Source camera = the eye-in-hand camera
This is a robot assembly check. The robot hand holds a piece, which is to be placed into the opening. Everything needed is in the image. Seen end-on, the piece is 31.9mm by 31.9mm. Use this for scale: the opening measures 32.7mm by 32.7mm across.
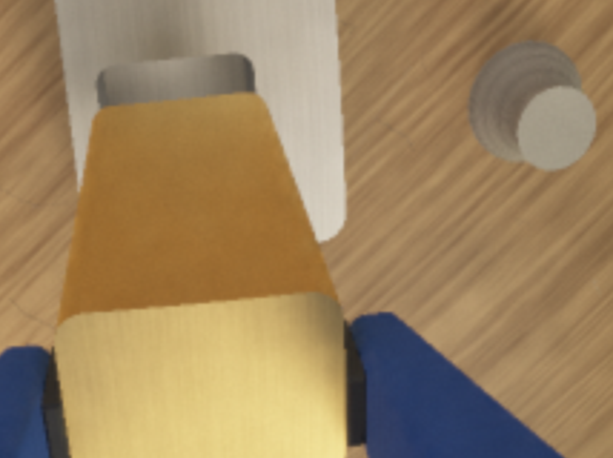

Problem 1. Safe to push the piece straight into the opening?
Yes. It's lined up and straight, so guide it straight in.
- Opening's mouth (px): (180,134)
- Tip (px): (185,182)
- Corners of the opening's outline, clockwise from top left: (93,67), (252,51), (263,198), (111,213)
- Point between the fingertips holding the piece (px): (201,366)
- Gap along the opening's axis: 27.0 mm
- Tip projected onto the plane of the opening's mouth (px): (181,134)
